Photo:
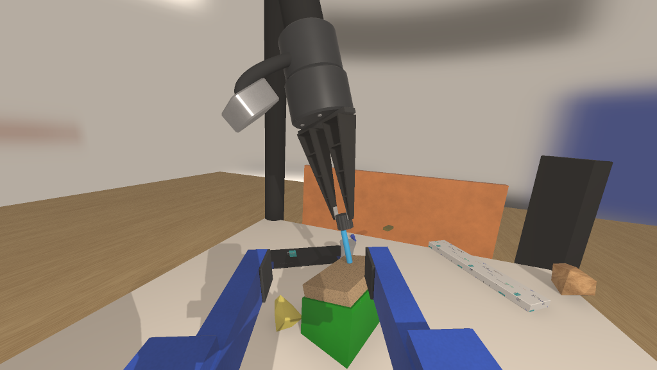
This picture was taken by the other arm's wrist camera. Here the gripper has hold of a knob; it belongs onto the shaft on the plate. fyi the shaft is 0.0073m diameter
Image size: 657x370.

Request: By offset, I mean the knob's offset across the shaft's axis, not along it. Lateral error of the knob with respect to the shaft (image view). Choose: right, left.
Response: Right
